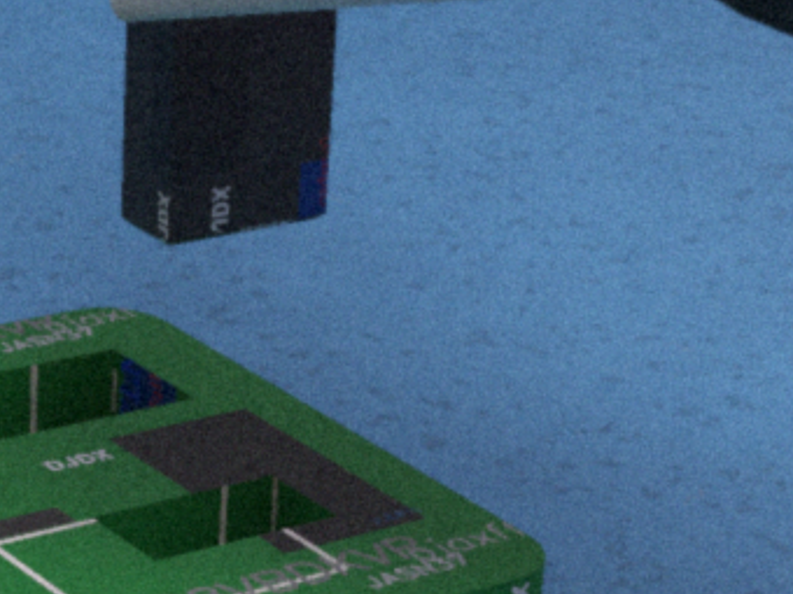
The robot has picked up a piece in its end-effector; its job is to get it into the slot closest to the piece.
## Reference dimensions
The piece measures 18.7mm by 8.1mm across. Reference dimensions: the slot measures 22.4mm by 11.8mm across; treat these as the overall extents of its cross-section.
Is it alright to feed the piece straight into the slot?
Yes. It's lined up and straight, so guide it straight in.

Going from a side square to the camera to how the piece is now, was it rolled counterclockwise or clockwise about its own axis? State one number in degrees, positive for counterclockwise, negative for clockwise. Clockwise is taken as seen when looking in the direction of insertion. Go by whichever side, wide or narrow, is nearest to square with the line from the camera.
35
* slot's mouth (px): (215, 516)
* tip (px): (224, 221)
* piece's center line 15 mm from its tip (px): (230, 73)
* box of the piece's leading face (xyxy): [130, 198, 315, 246]
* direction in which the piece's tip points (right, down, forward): [-0.08, 0.89, 0.45]
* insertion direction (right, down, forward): [-0.08, 0.89, 0.44]
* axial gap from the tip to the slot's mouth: 32 mm
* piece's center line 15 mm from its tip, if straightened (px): (230, 73)
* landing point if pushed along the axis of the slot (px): (210, 513)
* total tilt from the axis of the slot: 0 deg
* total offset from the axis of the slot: 1 mm
